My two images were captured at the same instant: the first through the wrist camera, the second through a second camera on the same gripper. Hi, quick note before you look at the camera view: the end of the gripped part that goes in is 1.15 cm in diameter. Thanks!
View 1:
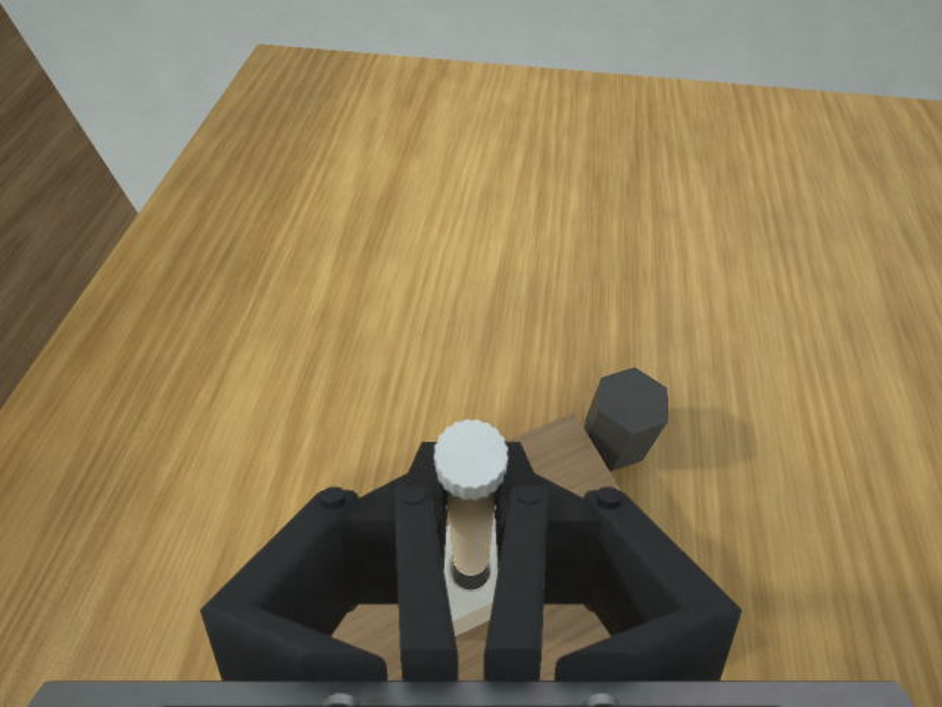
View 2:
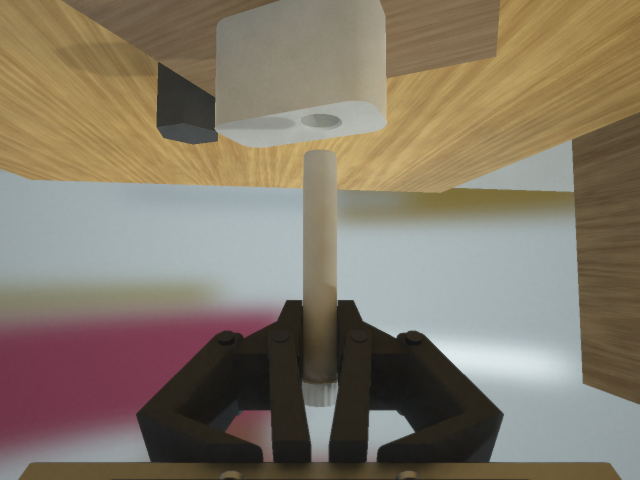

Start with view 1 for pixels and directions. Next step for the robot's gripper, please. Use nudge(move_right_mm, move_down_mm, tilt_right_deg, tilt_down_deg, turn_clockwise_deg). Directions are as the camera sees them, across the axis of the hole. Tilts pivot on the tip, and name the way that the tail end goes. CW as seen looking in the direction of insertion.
nudge(-0.1, 0.7, 0, 0, 0)
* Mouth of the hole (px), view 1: (470, 567)
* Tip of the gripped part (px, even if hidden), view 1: (470, 557)
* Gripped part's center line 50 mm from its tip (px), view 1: (470, 506)
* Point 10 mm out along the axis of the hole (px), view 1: (470, 560)
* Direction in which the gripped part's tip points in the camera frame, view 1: [0.00, 0.56, 0.83]
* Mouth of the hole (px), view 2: (320, 122)
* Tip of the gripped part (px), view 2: (320, 154)
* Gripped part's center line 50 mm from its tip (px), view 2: (320, 300)
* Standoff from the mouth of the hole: 10.7 mm
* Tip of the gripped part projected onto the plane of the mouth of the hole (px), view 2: (320, 123)
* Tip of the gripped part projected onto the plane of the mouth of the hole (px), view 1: (470, 565)

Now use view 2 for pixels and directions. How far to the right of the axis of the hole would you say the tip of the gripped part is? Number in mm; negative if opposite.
-0.1

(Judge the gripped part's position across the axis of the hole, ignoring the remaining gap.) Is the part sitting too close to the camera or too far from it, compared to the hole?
Too far

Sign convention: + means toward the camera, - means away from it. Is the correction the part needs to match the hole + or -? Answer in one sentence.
The correction is +.
